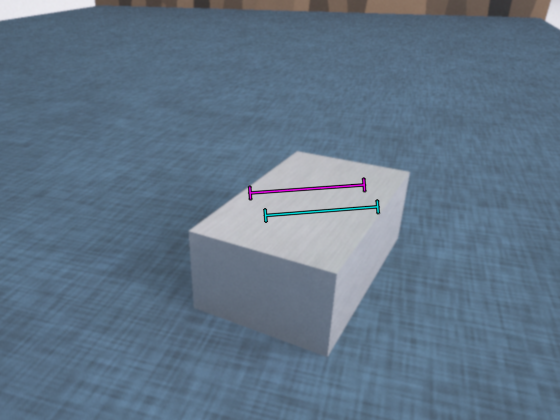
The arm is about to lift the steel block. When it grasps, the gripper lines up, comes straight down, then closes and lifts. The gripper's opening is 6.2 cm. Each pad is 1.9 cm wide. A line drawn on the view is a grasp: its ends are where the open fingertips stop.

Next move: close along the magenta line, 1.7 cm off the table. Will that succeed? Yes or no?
No
